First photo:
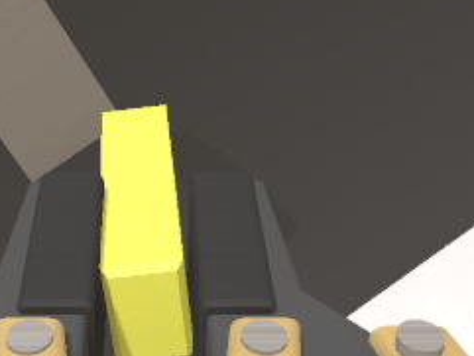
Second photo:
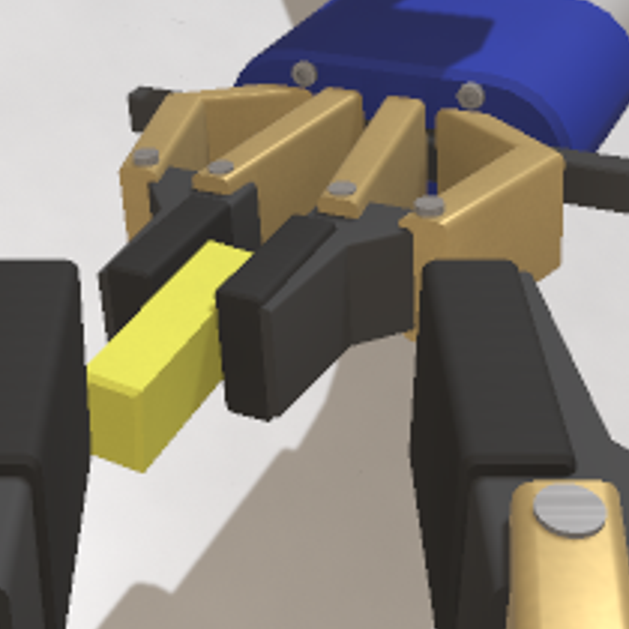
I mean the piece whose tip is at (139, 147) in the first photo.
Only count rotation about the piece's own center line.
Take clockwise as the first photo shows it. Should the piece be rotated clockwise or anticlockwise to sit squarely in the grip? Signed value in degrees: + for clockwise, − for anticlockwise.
7
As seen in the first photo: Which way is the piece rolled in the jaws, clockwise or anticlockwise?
Anticlockwise
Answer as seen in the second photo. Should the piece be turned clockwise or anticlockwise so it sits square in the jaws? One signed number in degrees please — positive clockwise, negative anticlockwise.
-7
